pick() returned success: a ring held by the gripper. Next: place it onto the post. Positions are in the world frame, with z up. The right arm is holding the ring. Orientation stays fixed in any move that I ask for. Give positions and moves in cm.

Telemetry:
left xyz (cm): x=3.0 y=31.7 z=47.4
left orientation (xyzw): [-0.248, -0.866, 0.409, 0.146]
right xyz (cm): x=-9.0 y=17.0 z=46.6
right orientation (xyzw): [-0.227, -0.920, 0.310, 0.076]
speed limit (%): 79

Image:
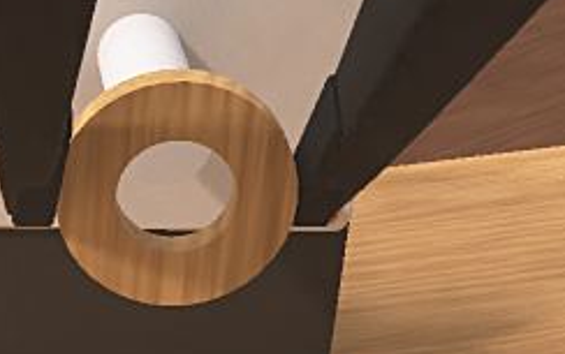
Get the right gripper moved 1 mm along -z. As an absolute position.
x=-9.0 y=17.0 z=46.5
